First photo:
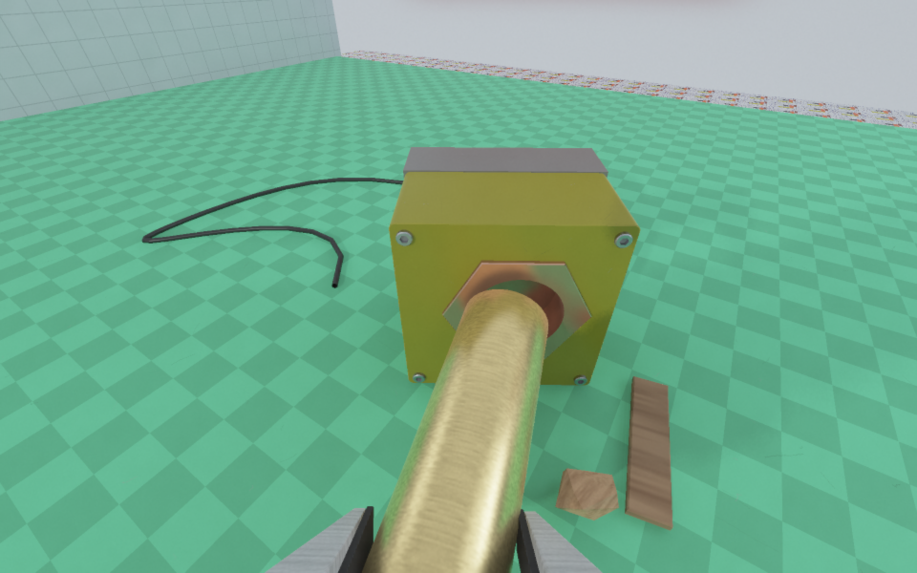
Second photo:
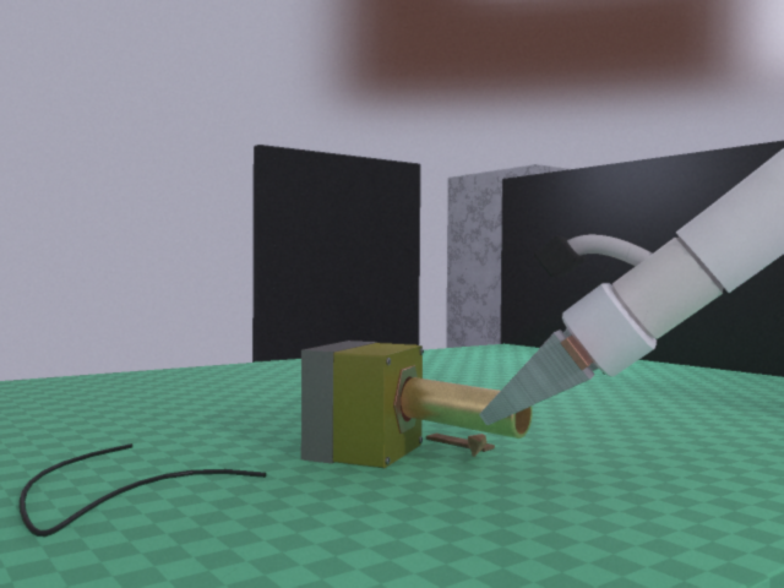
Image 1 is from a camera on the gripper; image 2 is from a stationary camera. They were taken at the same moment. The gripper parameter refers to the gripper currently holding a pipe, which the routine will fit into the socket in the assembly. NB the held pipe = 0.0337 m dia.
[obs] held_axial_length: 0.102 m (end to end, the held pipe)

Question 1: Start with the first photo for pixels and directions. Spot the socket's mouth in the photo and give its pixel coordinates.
(516, 316)
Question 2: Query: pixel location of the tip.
(505, 321)
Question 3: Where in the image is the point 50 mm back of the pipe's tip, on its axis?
(474, 436)
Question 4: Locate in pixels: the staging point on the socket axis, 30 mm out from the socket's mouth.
(524, 375)
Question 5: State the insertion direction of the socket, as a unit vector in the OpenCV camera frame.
[0.02, -0.62, 0.78]
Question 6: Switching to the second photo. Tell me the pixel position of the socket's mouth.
(408, 399)
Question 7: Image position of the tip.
(413, 397)
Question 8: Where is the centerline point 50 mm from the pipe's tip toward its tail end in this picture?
(464, 406)
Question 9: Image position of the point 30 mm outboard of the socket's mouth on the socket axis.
(442, 401)
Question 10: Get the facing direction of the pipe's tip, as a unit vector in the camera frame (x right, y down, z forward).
[-0.79, -0.05, 0.61]
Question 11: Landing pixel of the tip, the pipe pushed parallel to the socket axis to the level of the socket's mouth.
(406, 396)
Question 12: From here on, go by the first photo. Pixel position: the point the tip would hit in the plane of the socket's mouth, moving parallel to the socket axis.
(504, 311)
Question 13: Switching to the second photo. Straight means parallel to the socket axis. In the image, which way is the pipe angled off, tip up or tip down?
Tip up
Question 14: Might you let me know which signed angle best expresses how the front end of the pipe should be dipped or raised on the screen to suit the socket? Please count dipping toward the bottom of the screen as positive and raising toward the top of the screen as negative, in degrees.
+4°
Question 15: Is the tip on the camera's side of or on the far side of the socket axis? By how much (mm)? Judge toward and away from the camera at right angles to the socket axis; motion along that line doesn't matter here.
camera's side, 6 mm
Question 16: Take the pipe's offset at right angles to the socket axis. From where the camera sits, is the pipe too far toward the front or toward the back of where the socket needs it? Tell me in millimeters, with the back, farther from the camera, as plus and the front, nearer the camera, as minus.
-6 mm
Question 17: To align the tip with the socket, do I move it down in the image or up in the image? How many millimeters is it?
down, 2 mm
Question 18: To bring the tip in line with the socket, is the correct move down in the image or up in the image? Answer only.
down
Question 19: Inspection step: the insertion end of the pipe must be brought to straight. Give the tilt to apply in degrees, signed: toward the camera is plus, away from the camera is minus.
14°
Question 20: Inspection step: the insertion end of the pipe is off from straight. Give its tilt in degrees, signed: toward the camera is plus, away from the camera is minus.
-14°
